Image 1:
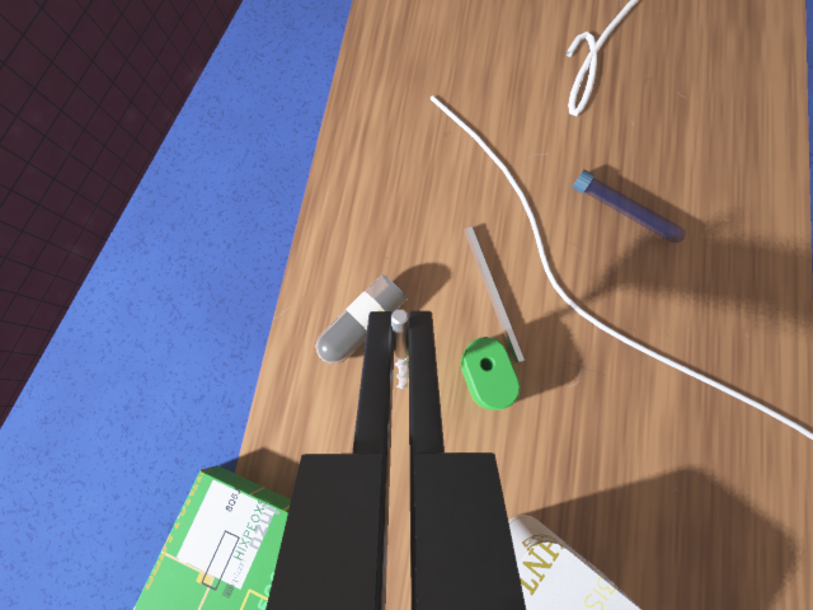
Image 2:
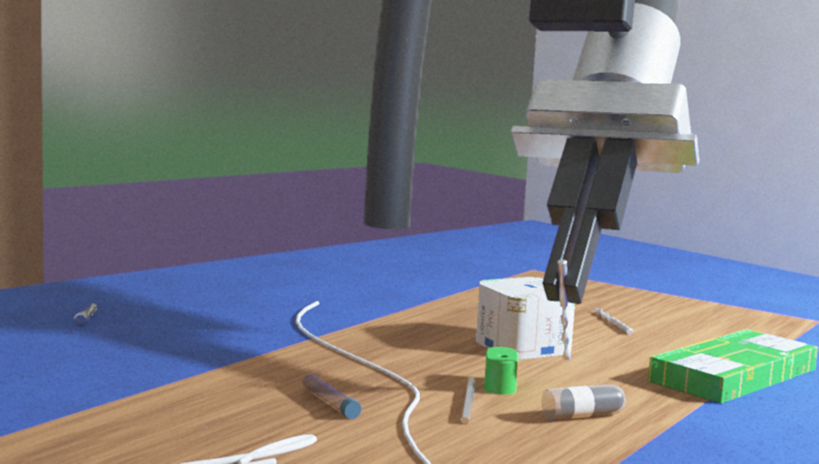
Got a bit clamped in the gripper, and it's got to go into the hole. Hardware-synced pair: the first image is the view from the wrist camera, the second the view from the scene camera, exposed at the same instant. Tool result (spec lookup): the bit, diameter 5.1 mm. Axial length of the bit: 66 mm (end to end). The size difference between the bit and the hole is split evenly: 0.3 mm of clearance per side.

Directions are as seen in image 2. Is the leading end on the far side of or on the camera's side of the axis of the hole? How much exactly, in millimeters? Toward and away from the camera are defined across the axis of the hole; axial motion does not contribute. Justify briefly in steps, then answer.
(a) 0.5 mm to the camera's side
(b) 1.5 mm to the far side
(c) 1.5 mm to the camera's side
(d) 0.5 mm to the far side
Leading end at (566, 359), hole at (502, 356)
Gap along the axis ≈ 1.8 mm
Pushed straight in, it lands at (566, 362)
Its miss has a component of 0.7 px towards the camera
Scale that way ≈ 0.46 px/mm
Offset = 0.7 / 0.46 = 1.5 mm
Answer: c
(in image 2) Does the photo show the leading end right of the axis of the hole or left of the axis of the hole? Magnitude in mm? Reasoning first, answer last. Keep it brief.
Leading end at (566, 359), hole at (502, 356)
Gap along the axis ≈ 1.8 mm
Pushed straight in, it lands at (566, 362)
Its miss has a component of 63.4 px right
Scale that way ≈ 1.65 px/mm
Offset = 63.4 / 1.65 = 38.4 mm
Answer: Right, 38.4 mm
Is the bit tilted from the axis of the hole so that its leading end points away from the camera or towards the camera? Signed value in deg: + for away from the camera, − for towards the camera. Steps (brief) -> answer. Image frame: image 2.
If it were straight, the bit would be seen about 74° from end-on
It's seen about 59° from end-on
Its back end leans 74 - 59 = 15° towards the camera, so its leading end points away from the camera
Answer: 15
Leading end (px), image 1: (402, 386)
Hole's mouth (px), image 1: (487, 364)
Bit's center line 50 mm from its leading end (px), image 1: (400, 337)
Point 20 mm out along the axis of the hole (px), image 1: (494, 359)
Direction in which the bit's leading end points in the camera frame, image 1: [0.01, 0.48, 0.87]
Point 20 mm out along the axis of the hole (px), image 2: (505, 324)
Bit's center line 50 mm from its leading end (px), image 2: (563, 285)
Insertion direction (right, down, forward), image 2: [-0.05, 0.98, 0.18]
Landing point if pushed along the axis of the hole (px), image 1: (402, 386)
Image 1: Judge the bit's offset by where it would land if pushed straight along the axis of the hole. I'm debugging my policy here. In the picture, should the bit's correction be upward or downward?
Upward
